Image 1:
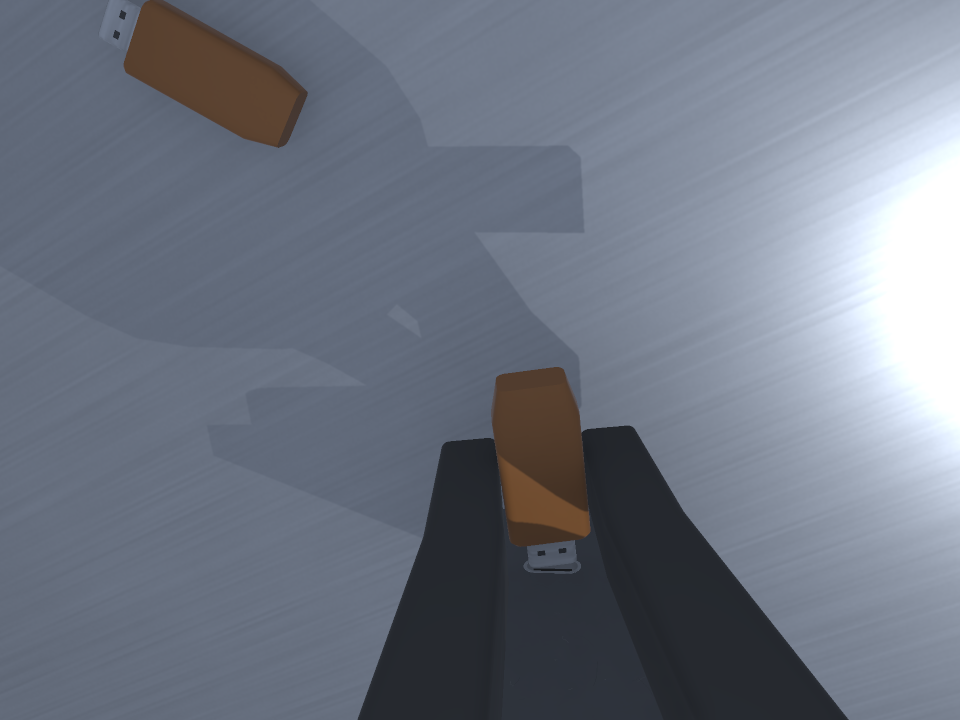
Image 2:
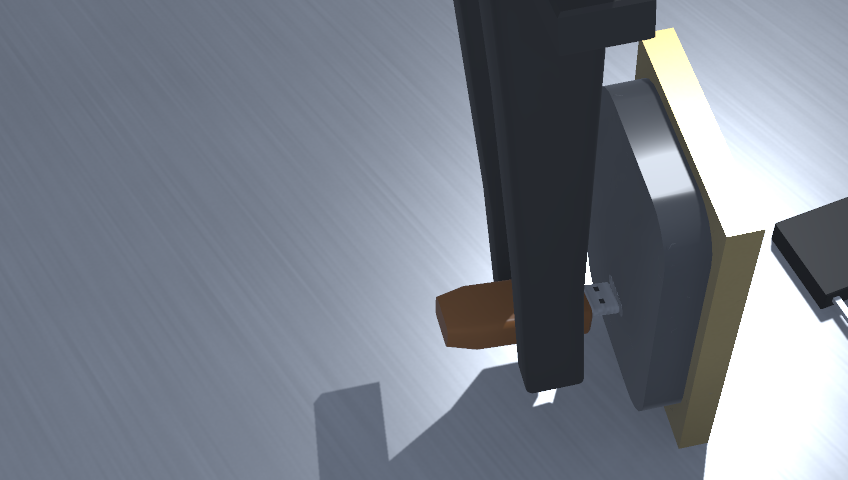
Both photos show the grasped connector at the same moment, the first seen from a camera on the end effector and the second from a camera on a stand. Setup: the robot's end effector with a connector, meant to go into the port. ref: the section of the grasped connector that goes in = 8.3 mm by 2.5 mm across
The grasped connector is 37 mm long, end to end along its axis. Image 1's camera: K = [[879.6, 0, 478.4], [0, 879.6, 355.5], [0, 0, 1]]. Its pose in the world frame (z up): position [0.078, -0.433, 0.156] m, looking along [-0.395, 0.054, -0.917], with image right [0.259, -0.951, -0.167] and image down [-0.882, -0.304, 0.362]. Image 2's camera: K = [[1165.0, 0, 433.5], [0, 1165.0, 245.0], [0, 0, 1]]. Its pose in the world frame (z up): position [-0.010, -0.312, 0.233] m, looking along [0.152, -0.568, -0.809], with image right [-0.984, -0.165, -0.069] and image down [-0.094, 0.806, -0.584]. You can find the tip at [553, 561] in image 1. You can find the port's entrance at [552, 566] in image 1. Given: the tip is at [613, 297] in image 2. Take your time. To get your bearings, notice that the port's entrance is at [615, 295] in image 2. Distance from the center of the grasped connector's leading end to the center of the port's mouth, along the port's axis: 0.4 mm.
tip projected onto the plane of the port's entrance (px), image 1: [553, 563]
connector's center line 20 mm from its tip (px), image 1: [541, 468]
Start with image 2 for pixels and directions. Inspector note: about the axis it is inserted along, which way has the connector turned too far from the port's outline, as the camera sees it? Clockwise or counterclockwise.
counterclockwise
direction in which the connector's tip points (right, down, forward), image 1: [0.13, 0.87, 0.47]
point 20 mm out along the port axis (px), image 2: [522, 314]
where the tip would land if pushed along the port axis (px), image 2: [615, 296]
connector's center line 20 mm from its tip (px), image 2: [521, 310]
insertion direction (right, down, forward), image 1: [0.09, 0.93, 0.35]
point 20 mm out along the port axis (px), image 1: [544, 463]
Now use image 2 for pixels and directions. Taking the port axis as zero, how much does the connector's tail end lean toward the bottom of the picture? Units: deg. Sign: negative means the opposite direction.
-3
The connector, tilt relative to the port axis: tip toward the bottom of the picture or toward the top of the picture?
down
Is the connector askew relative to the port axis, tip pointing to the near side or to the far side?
far side
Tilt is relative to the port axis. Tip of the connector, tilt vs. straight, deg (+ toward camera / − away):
-8°
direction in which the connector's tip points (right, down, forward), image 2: [0.98, -0.13, 0.18]
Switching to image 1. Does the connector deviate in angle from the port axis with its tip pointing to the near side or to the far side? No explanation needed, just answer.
far side
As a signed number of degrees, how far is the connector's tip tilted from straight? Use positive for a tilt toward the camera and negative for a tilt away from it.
-8°
